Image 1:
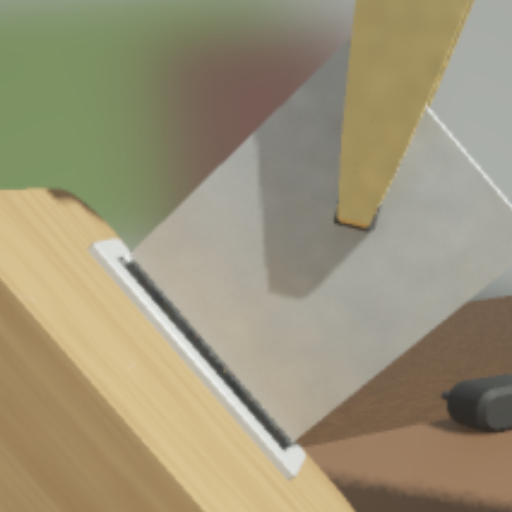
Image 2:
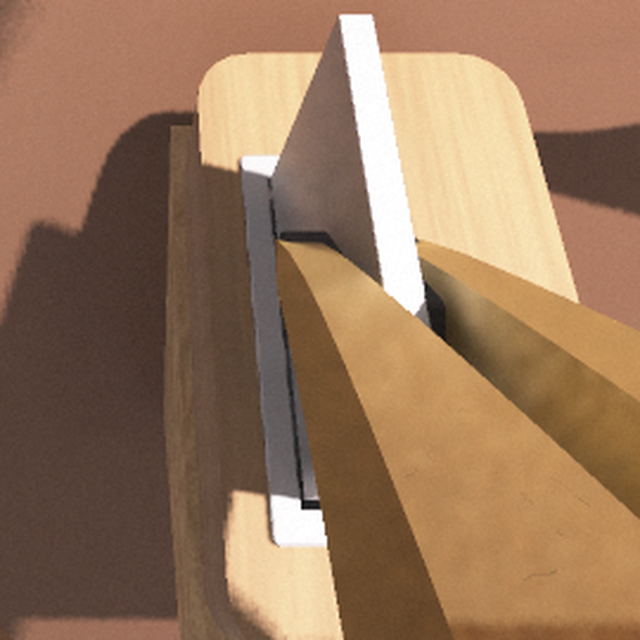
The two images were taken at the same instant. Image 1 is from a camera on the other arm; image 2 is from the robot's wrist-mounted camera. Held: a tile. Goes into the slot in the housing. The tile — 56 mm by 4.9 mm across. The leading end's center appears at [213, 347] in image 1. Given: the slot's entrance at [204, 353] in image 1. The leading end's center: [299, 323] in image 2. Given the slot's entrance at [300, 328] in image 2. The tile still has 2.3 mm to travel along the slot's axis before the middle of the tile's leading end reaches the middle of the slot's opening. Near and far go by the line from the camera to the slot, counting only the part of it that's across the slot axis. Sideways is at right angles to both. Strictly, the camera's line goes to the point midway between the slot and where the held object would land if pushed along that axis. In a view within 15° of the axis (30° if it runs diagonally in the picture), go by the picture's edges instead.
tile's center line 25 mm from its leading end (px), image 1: [295, 274]
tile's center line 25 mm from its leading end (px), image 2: [325, 290]
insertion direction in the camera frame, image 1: [-0.71, 0.61, 0.35]
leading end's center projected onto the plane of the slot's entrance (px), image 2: [297, 326]
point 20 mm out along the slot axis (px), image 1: [269, 295]
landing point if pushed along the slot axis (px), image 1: [206, 353]
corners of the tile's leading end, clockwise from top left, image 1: [129, 254], [135, 253], [295, 437], [292, 442]
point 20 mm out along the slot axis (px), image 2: [321, 302]
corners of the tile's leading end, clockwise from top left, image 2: [270, 177], [295, 177], [333, 500], [304, 500]

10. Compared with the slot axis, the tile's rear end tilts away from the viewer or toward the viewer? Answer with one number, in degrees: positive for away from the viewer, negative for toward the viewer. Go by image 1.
0

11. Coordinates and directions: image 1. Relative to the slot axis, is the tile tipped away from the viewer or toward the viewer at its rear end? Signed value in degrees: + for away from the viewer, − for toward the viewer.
0
